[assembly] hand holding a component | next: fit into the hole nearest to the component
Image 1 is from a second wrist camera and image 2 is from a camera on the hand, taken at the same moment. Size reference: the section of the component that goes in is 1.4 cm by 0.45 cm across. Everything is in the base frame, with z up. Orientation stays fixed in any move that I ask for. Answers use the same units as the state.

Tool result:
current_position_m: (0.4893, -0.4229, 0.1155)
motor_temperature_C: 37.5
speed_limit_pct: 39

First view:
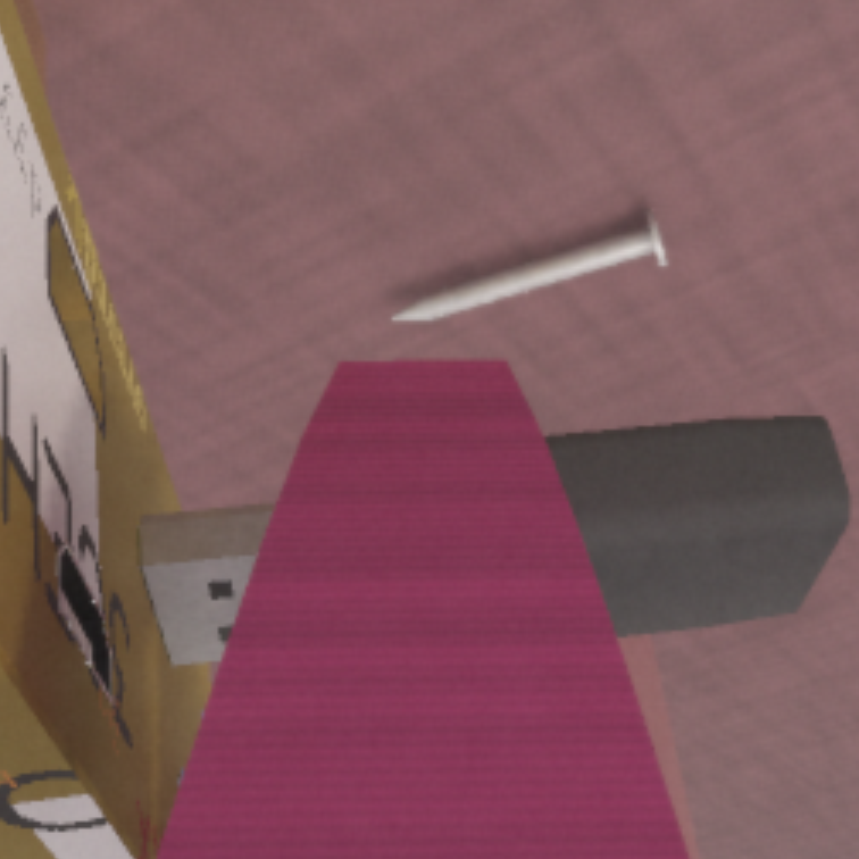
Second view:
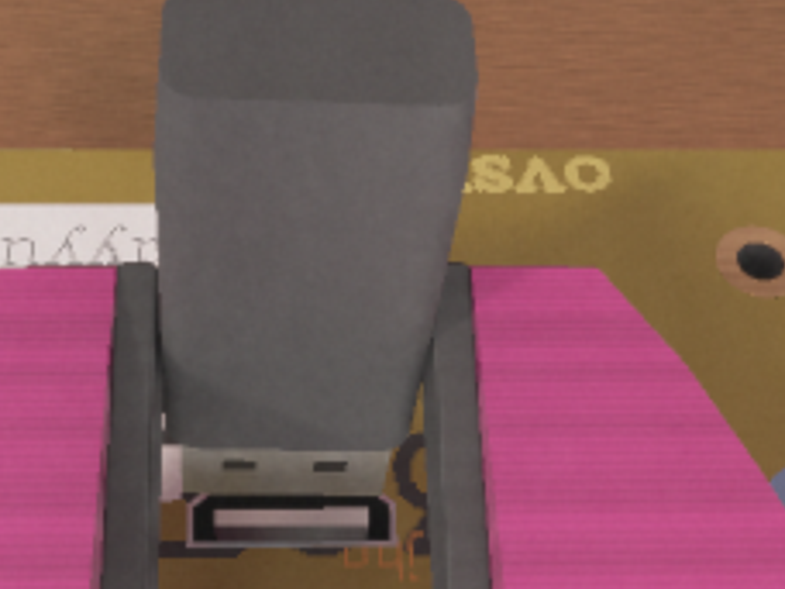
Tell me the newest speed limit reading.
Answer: 39%
